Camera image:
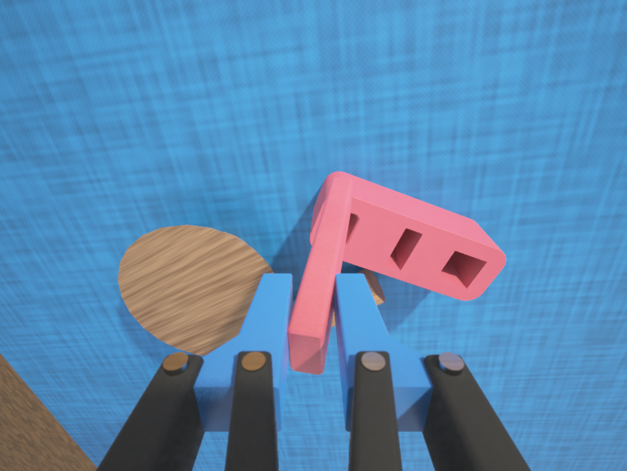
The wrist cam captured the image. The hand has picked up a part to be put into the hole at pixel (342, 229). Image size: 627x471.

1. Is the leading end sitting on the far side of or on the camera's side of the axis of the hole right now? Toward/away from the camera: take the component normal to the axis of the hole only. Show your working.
Leading end at [341, 195], hole at [342, 229]
Gap along the axis ≈ 22.3 mm
Pushed straight in, it lands at [340, 180]
Its miss has a component of 48.8 px towards the camera
Scale that way ≈ 1.66 px/mm
Offset = 48.8 / 1.66 = 29.4 mm
So: camera's side
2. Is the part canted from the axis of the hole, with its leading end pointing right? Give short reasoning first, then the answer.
Leading end at [341, 195]
50 mm back along its center line: [325, 267]
If it were straight, that would be at [345, 251]
The difference has a component of 21.6 px left
At about 2.95 px/mm, that's 21.6 / 2.95 = 7.3 mm
Its back end leans asin(7.3 / 50) = 8° that way, so its leading end points right
So: yes
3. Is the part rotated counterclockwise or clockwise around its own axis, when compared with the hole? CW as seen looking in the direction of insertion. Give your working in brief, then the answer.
Across its leading end, its midline runs from [333, 194] to [350, 196]
Matched to the hole, that would run from [333, 192] to [349, 198]
So it's rolled about 20° counterclockwise
So: counterclockwise
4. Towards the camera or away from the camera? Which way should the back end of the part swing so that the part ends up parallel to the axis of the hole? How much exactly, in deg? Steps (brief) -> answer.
Leading end at [341, 195]
50 mm back along its center line: [325, 267]
If it were straight, that would be at [345, 251]
The difference has a component of 16.8 px away from the camera
At about 2.49 px/mm, that's 16.8 / 2.49 = 6.7 mm
Its back end leans asin(6.7 / 50) = 8° that way, so its leading end points towards the camera
So: 8° towards
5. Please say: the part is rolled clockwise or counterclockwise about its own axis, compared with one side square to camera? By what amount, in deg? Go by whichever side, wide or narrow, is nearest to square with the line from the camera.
9° counterclockwise
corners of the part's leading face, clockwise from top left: [333, 178], [351, 179], [349, 211], [332, 210]
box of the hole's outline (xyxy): [325, 209, 359, 247]
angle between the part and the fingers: 16°
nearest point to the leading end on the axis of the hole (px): [343, 249]
